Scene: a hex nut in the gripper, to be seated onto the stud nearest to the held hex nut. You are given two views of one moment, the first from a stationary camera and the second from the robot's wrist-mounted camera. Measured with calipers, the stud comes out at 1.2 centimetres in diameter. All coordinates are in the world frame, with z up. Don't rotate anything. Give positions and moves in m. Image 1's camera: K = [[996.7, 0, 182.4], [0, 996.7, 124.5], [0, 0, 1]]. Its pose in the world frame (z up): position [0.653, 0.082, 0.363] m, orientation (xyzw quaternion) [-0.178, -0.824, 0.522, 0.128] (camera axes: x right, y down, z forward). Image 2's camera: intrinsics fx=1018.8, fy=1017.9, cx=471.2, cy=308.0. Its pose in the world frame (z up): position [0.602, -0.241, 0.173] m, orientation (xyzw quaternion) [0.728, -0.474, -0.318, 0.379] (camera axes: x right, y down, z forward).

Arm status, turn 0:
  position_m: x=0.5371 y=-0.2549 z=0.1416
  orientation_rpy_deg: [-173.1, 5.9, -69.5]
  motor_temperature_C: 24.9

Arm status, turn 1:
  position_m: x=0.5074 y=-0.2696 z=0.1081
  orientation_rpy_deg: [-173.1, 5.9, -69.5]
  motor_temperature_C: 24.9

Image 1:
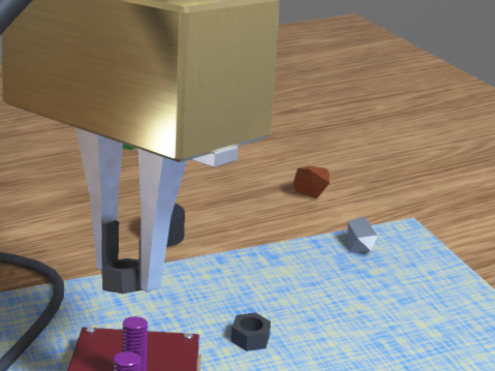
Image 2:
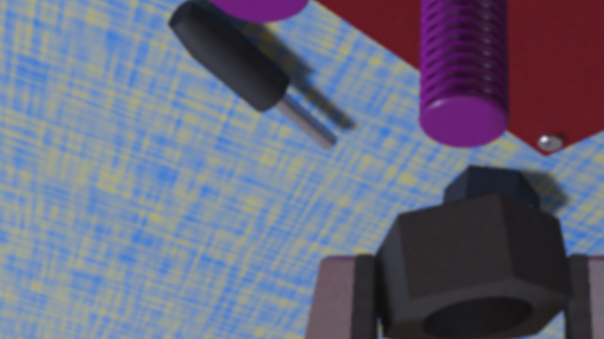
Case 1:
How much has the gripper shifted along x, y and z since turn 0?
x=-0.0297 y=-0.0147 z=-0.0335
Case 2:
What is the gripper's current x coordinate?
0.5074 m
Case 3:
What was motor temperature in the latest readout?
24.9 C
